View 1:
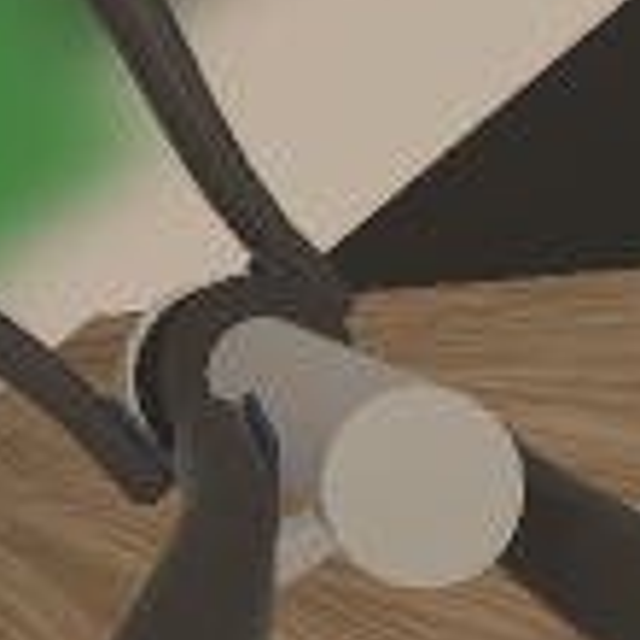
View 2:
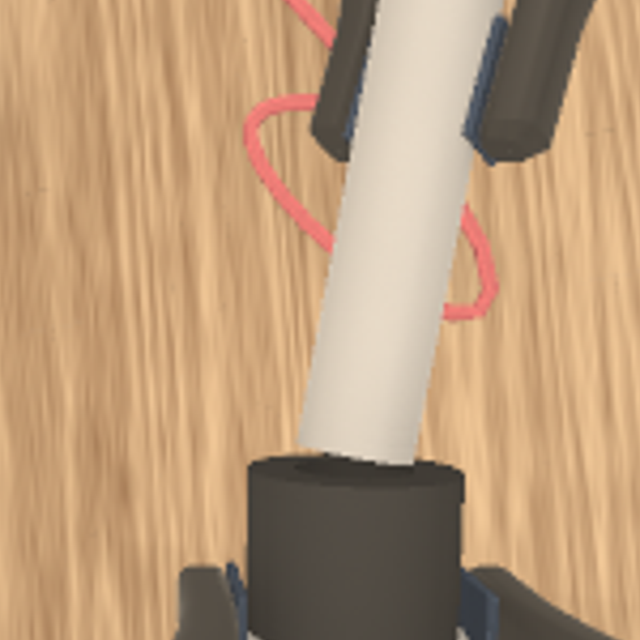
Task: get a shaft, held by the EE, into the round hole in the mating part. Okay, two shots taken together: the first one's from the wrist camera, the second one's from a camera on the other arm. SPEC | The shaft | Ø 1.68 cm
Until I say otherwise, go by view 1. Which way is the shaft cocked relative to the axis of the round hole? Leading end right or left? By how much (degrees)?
right, 6°

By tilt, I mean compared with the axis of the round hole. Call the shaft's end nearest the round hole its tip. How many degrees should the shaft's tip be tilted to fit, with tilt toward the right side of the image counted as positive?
-6°

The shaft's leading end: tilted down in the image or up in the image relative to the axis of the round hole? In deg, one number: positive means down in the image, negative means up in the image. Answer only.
-8

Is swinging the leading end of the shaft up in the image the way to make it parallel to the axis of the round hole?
no

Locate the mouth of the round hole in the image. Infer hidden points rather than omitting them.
(260, 375)

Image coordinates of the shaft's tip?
(264, 374)

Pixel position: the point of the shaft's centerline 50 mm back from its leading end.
(337, 426)

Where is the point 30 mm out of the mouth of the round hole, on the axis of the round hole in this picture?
(320, 368)

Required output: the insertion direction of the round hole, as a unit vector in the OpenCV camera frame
[-0.09, 0.16, 0.98]

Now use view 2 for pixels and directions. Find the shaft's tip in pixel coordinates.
(353, 453)

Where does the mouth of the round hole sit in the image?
(353, 468)

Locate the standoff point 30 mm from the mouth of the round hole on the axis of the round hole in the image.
(359, 261)

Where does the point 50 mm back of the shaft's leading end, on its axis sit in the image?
(419, 108)

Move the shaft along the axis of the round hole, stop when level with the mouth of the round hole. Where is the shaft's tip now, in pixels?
(353, 468)

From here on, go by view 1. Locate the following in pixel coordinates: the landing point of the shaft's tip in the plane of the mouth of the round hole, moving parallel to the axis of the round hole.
(260, 375)
